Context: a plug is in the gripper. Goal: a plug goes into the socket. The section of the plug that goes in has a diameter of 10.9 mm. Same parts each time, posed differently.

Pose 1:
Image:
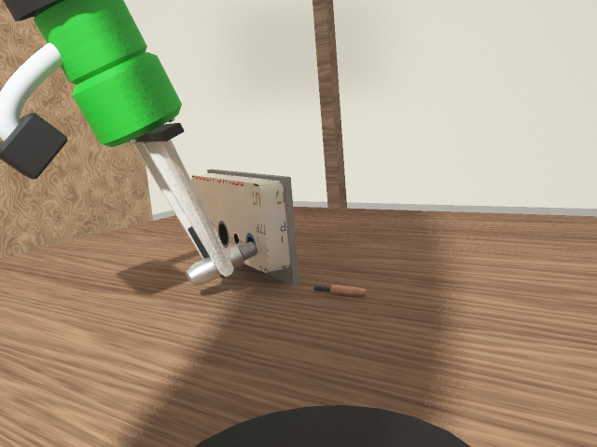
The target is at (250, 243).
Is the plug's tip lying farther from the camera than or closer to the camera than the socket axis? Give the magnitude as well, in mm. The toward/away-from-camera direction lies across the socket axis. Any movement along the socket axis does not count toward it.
9.9 mm closer
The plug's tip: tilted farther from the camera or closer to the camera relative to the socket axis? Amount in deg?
7 deg closer
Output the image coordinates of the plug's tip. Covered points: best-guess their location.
(255, 247)
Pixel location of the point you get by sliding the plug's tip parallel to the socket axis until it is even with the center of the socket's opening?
(257, 246)

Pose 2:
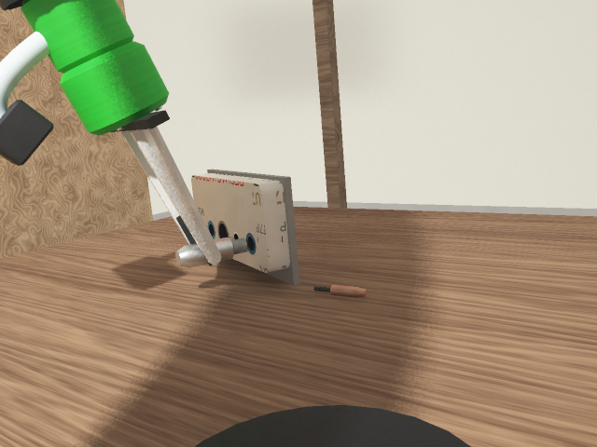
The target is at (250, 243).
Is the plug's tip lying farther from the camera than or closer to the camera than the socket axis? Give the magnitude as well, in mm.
0.0 mm
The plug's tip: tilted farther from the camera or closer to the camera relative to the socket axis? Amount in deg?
0 deg
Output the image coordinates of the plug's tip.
(246, 244)
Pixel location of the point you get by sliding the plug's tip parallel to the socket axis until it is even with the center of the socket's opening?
(250, 243)

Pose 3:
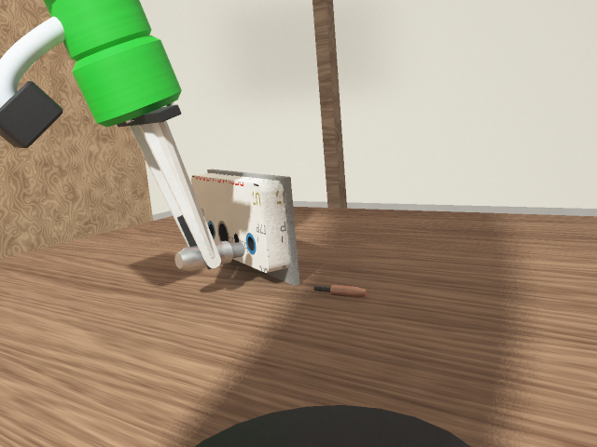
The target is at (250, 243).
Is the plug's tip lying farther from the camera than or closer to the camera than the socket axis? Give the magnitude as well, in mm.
1.2 mm closer
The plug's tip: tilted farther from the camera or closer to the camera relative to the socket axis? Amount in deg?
12 deg farther
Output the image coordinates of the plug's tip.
(242, 249)
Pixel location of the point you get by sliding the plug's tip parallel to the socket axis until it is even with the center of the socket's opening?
(252, 247)

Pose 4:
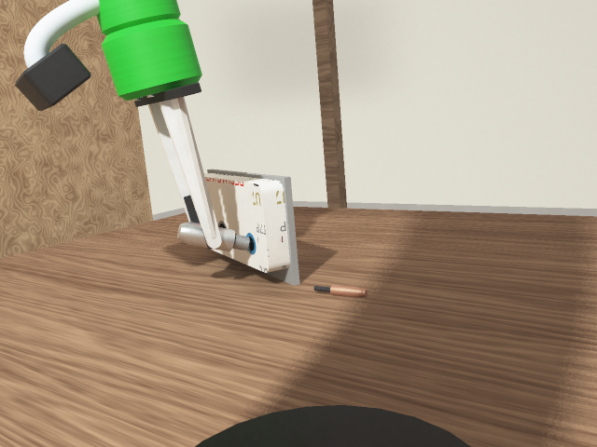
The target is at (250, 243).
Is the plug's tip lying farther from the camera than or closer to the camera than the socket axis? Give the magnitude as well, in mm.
0.2 mm farther
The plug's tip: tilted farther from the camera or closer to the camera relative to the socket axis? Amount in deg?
5 deg closer
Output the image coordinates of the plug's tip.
(249, 244)
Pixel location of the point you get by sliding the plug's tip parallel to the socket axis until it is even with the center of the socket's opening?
(250, 243)

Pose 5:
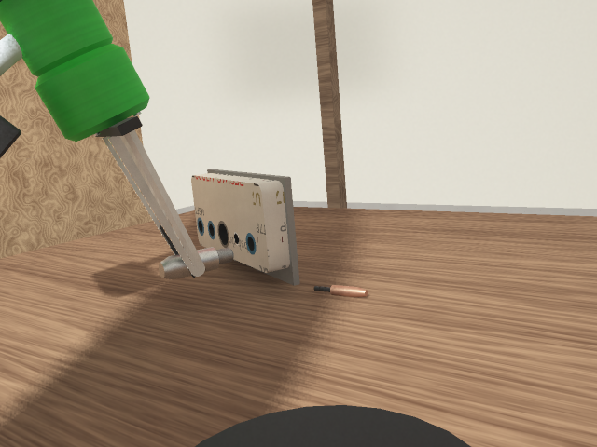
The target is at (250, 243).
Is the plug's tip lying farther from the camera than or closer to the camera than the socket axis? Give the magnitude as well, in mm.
7.3 mm closer
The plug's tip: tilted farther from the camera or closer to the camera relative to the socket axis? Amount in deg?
4 deg farther
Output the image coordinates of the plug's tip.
(231, 254)
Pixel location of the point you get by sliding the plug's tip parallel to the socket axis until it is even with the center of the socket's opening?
(256, 248)

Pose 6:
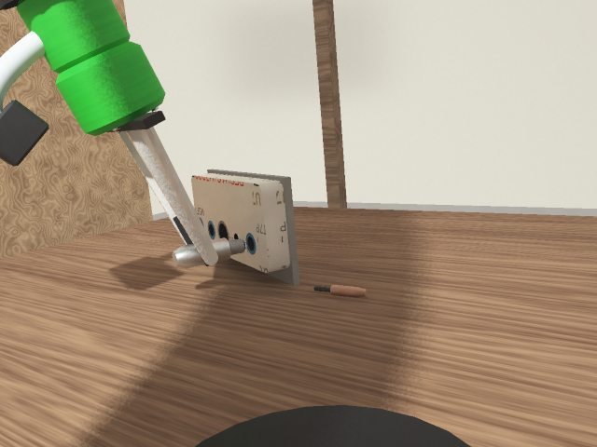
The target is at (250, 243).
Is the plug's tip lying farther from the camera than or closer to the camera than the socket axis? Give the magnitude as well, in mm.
0.0 mm
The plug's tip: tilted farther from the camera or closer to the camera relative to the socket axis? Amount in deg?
0 deg
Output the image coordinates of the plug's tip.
(243, 245)
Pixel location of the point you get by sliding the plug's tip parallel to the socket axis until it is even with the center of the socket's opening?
(250, 243)

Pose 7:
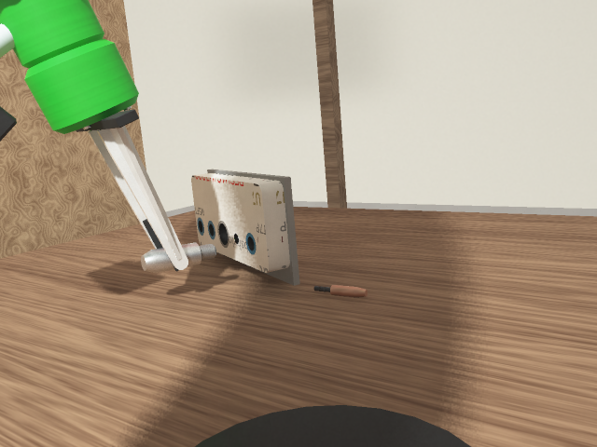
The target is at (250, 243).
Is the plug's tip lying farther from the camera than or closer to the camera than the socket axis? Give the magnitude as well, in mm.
4.4 mm farther
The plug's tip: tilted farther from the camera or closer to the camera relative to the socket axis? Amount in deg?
3 deg farther
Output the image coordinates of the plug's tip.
(214, 250)
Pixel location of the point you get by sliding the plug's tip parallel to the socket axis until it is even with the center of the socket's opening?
(248, 243)

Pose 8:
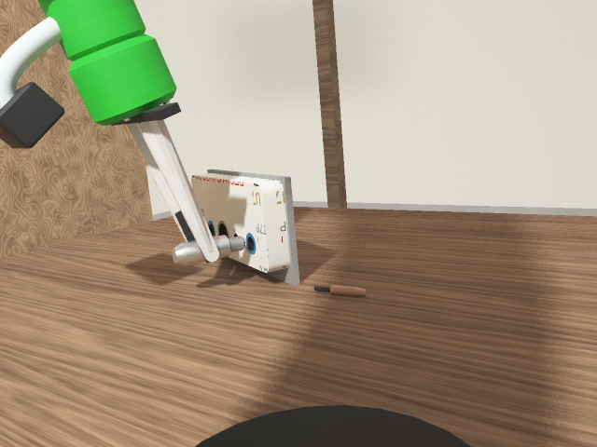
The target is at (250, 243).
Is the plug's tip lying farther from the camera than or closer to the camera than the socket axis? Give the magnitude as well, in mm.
0.4 mm closer
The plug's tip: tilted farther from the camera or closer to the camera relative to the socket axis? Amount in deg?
0 deg
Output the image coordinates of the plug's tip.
(243, 242)
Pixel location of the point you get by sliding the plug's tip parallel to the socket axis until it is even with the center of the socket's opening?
(250, 241)
